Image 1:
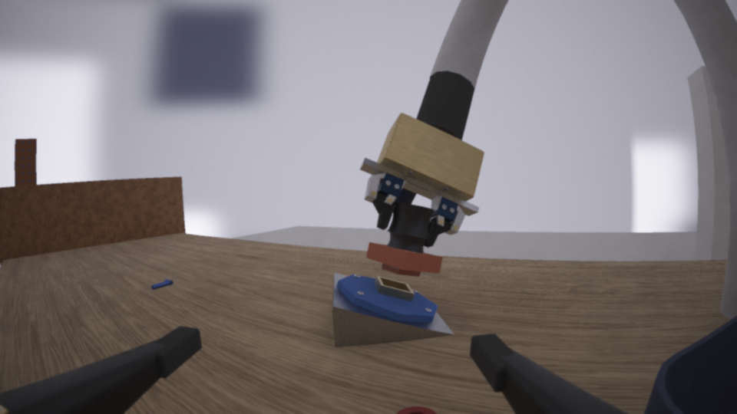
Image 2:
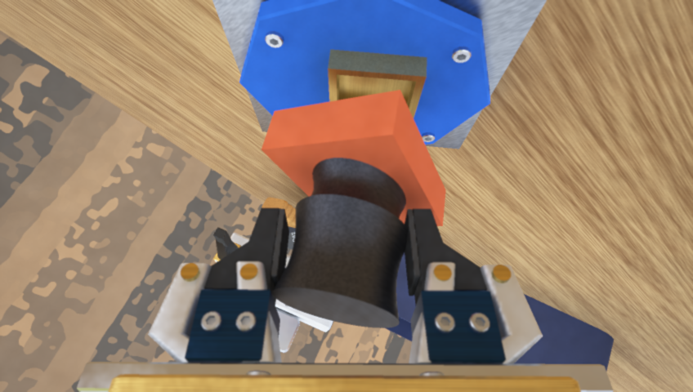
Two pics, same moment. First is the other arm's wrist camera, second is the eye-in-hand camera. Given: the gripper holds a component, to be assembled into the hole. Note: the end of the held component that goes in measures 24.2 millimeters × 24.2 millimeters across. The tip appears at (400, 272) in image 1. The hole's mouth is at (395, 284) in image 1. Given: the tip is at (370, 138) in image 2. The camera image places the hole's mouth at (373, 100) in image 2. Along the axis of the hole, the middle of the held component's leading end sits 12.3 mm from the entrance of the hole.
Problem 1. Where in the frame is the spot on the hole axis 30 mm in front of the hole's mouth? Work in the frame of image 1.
(405, 252)
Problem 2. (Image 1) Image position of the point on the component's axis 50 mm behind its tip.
(411, 216)
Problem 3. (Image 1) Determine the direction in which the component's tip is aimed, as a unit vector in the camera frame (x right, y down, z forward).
[-0.19, 0.98, -0.06]
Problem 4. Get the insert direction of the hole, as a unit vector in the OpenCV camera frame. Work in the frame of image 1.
[-0.30, 0.95, 0.03]
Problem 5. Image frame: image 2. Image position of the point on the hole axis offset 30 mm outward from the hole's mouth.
(366, 181)
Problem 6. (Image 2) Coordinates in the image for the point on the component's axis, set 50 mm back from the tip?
(342, 280)
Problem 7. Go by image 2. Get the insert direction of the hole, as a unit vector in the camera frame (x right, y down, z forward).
[0.09, -0.93, 0.35]
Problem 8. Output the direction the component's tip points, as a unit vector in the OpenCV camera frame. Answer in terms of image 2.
[0.19, -0.88, 0.44]
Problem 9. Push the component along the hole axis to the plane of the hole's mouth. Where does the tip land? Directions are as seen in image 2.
(373, 107)
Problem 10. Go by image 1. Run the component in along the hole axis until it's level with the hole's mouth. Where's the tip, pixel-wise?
(396, 285)
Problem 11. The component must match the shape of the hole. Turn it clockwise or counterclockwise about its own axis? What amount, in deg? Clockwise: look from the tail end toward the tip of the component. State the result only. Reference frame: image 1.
clockwise, 26°
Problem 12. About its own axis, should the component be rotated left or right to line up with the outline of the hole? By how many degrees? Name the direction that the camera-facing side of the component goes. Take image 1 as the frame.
left, 26°
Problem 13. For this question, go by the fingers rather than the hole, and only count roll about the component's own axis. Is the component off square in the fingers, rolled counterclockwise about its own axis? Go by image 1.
yes
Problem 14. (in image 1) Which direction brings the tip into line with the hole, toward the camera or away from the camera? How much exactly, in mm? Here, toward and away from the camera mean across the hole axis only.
away, 4.0 mm
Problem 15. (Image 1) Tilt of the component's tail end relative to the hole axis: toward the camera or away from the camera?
away
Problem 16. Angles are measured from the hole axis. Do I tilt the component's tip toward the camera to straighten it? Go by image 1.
No.
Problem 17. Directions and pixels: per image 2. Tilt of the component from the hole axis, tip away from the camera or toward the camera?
away
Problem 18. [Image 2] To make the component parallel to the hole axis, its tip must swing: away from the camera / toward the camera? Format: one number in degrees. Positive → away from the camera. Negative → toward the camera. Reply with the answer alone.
-6
